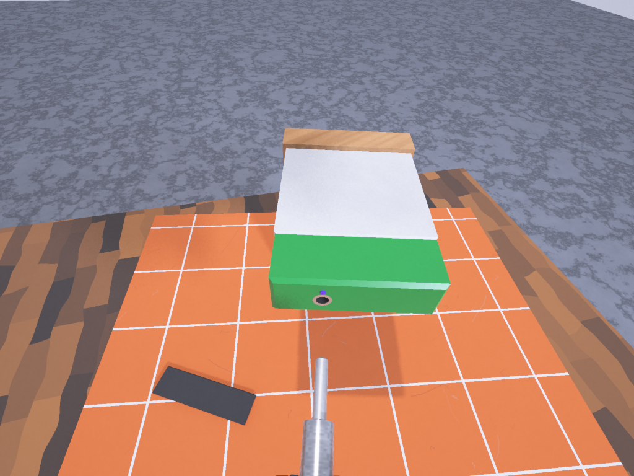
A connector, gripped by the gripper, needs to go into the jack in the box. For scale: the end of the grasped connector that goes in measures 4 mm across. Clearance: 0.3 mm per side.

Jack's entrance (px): (322, 300)
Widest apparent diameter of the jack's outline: 13 px
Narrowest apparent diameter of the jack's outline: 7 px
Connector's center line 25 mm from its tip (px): (317, 452)
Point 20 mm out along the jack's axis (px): (321, 356)
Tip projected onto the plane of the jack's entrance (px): (322, 306)
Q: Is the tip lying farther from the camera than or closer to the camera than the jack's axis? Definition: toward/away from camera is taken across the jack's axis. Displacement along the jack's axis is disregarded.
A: Farther
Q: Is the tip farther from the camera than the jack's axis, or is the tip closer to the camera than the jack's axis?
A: Farther
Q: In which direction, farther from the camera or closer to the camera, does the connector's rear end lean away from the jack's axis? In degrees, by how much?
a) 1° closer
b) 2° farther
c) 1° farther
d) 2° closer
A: b
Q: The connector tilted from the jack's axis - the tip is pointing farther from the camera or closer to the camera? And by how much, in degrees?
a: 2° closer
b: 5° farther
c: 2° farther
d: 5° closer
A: a
